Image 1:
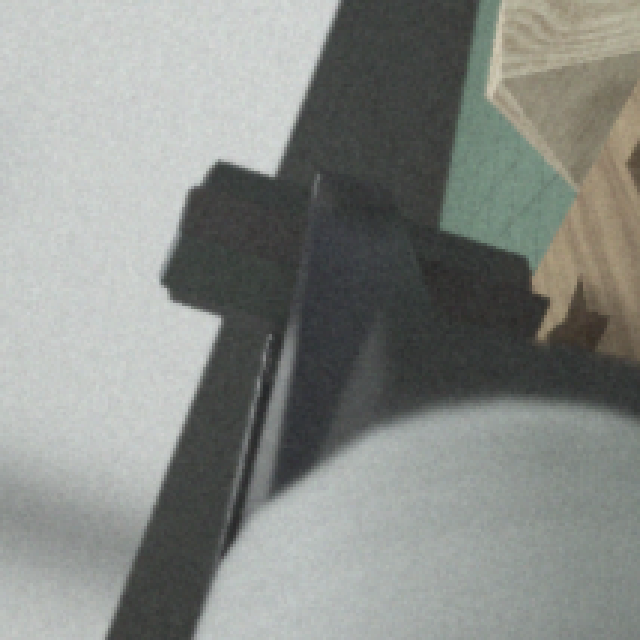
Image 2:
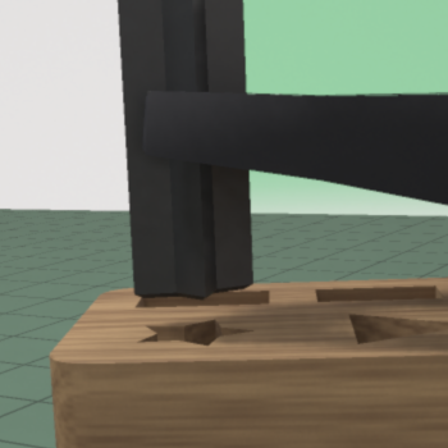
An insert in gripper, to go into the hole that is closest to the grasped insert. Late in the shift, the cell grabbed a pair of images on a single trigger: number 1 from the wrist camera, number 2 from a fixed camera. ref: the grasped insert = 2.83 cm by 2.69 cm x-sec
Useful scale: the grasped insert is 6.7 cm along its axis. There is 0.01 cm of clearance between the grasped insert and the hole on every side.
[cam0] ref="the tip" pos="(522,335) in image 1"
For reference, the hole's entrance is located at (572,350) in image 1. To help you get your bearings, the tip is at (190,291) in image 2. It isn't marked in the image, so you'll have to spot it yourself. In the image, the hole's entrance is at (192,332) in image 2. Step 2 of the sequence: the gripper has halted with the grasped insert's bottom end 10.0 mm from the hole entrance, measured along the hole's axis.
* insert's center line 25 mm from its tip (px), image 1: (397,295)
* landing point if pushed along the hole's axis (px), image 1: (572,351)

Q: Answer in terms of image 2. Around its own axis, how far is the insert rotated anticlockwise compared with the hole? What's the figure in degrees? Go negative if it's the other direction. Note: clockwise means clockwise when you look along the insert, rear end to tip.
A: 0.0
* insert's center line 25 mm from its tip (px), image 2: (185,184)
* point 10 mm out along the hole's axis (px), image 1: (522,335)
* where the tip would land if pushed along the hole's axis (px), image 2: (192,332)
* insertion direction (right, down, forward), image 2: [0.05, 0.98, 0.19]
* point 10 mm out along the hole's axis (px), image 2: (190,290)

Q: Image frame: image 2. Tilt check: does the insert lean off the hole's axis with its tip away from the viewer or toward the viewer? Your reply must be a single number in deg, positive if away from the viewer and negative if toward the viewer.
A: 0.1
